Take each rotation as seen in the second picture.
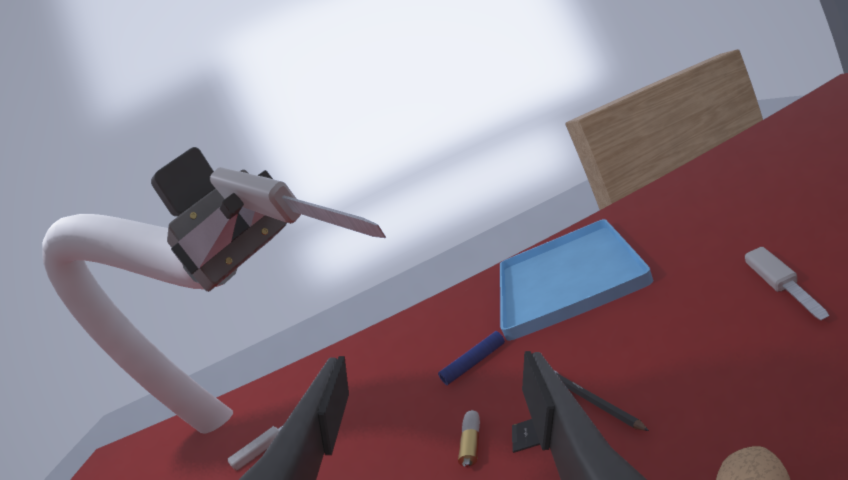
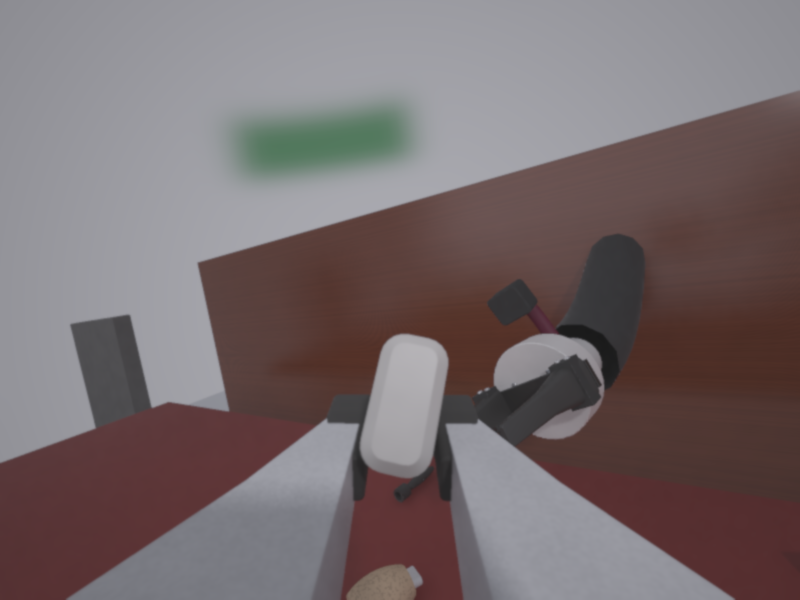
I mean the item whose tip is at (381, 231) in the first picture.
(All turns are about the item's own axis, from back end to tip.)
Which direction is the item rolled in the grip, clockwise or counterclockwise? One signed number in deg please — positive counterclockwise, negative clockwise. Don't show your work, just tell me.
-11.8
